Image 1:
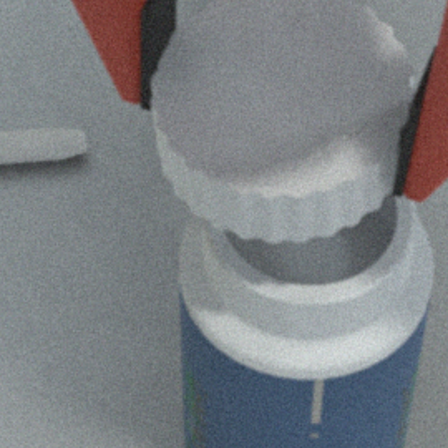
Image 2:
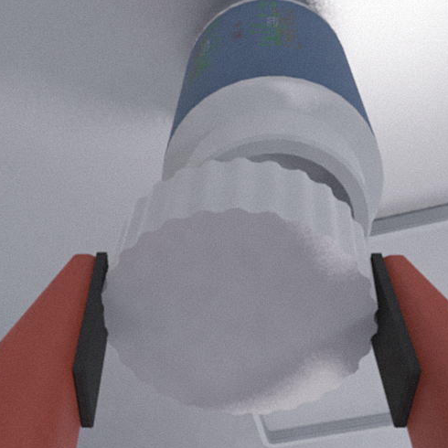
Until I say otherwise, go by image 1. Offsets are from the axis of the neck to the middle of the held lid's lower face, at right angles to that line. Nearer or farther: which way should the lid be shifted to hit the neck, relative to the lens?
Nearer
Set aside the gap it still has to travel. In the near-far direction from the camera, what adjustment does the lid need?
Move it nearer the camera.
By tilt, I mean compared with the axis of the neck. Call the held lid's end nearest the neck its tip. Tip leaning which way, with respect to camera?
Away from the camera.
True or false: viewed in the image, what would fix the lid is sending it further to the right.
True
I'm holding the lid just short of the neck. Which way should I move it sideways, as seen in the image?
Right.
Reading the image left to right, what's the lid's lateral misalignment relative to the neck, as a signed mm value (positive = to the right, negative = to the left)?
-6.0 mm
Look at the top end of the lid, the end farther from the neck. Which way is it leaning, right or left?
Left
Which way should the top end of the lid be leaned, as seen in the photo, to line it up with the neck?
Right
